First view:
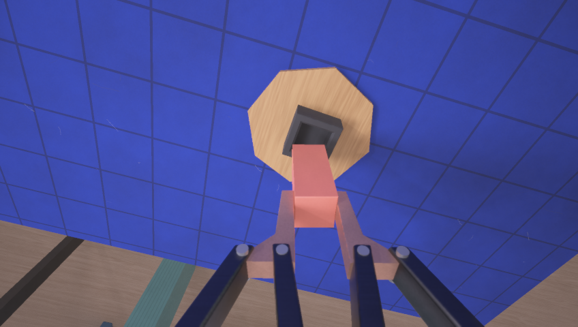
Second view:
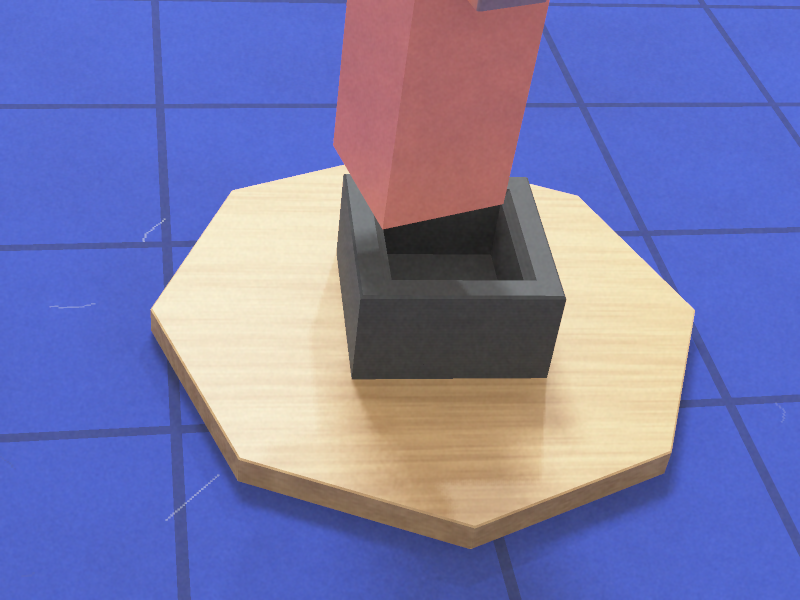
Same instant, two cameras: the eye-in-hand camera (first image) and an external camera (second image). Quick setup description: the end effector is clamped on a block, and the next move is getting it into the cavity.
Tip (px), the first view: (307, 158)
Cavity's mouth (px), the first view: (311, 142)
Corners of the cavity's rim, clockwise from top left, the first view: (302, 123), (332, 133), (320, 159), (291, 150)
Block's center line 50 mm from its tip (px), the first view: (314, 210)
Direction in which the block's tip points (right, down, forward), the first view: [-0.01, -0.54, 0.84]
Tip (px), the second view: (416, 176)
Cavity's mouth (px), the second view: (450, 232)
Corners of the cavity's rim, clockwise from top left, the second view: (379, 192), (502, 194), (525, 274), (392, 273)
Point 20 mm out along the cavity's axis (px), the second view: (466, 129)
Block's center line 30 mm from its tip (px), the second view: (442, 14)
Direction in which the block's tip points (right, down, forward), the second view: [-0.11, 0.69, 0.71]
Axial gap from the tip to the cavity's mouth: 10.9 mm
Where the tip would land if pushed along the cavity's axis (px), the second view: (409, 230)
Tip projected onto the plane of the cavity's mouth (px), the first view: (307, 150)
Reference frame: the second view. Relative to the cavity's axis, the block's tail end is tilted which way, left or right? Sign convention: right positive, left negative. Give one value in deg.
1
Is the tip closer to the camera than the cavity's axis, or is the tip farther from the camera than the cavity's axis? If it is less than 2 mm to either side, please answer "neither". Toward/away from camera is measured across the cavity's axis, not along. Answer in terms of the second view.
neither
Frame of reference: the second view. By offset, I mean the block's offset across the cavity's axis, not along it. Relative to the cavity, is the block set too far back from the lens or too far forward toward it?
Too far forward toward the lens, 1.2 mm.
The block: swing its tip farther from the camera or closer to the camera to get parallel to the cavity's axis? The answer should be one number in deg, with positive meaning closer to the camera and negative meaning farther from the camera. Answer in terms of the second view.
5
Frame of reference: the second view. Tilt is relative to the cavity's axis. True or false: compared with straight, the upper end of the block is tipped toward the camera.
True
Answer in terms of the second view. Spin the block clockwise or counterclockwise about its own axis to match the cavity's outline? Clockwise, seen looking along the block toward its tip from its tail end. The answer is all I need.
Clockwise
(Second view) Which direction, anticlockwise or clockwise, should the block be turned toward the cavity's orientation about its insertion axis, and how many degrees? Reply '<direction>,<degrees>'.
clockwise,17
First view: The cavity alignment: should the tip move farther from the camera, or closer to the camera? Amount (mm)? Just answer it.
Closer, 6.2 mm
